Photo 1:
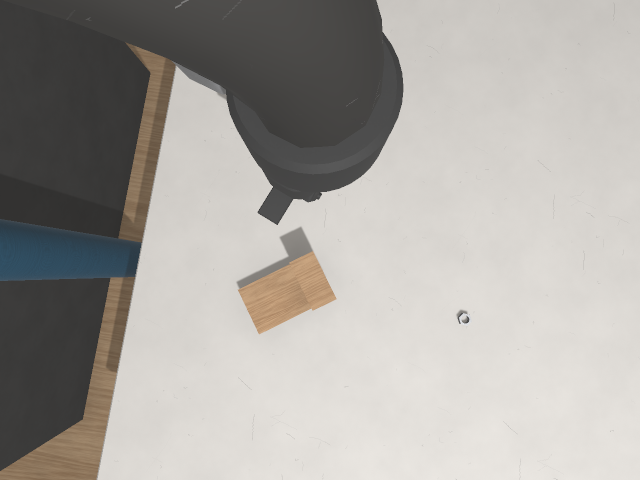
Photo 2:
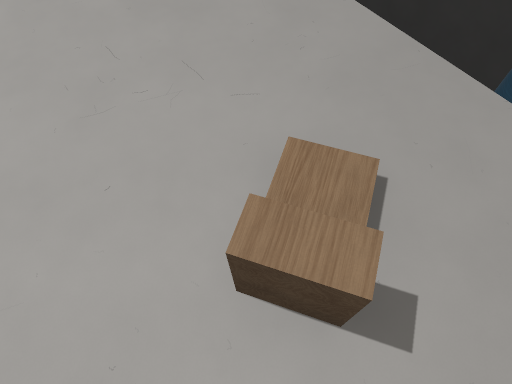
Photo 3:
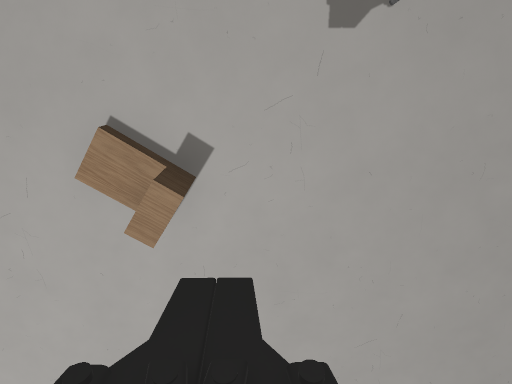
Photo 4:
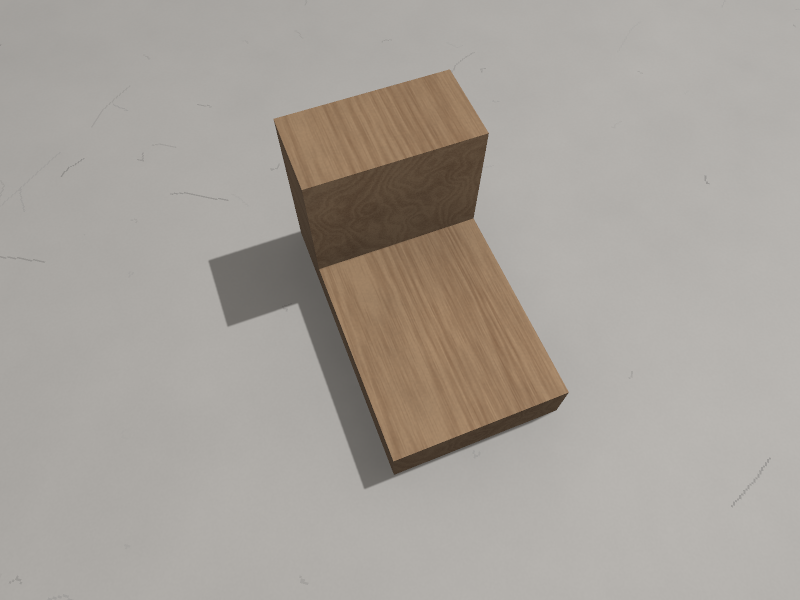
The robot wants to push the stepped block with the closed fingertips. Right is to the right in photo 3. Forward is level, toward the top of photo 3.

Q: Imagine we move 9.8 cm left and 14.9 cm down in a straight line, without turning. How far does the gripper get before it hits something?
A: All the way
